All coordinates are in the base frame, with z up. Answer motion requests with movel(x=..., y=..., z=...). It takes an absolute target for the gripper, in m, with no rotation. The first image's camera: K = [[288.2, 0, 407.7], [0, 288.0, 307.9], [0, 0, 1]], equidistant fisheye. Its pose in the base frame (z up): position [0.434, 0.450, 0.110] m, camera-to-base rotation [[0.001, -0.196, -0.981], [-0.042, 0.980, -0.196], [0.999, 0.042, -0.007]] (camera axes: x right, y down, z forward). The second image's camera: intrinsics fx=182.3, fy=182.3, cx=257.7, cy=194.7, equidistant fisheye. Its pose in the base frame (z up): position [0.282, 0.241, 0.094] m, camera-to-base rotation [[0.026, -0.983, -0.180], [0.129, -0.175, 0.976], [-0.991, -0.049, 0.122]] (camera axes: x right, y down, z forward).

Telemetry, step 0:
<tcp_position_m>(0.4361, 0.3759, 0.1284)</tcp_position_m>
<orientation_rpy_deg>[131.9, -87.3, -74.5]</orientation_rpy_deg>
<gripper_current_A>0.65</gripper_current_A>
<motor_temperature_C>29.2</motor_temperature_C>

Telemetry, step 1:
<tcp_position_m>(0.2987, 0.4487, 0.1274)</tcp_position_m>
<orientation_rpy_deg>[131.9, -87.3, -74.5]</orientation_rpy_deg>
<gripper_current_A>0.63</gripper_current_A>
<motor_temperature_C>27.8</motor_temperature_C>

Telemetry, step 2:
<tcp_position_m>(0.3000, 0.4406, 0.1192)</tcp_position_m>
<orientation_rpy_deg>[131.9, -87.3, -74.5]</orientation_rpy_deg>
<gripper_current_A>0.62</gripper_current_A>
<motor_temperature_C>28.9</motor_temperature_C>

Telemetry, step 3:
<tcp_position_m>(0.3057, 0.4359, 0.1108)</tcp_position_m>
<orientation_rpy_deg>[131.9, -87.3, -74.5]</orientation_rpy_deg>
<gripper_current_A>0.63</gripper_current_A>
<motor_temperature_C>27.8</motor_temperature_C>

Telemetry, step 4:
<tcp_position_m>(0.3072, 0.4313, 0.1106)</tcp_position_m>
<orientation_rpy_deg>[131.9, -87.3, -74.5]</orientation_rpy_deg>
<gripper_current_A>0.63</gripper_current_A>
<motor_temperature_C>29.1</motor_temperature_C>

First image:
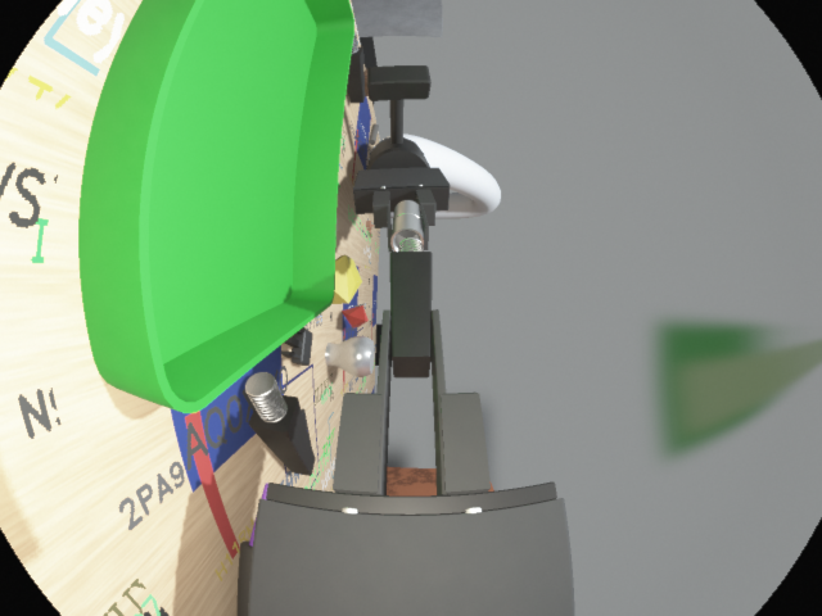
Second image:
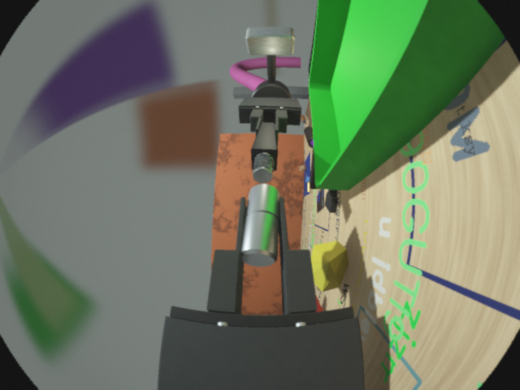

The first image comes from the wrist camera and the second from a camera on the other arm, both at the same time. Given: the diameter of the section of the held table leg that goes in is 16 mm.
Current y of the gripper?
0.4313 m

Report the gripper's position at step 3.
(0.3057, 0.4359, 0.1108)
